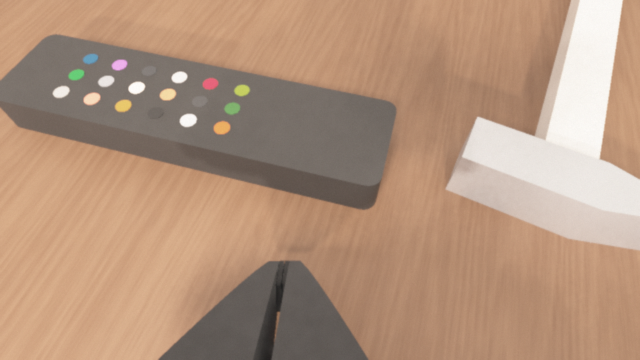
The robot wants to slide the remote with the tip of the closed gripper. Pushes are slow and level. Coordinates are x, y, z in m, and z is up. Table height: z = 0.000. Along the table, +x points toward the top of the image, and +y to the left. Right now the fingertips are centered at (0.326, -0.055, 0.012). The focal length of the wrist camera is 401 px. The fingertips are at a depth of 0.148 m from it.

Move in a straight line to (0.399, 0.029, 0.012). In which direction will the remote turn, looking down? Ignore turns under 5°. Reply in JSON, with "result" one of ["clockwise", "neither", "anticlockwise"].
{"result": "clockwise"}

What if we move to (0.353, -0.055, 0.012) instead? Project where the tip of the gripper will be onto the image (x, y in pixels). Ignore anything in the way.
(288, 208)

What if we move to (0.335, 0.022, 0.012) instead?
(83, 248)

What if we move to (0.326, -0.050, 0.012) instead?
(271, 272)

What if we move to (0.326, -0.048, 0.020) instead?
(262, 264)
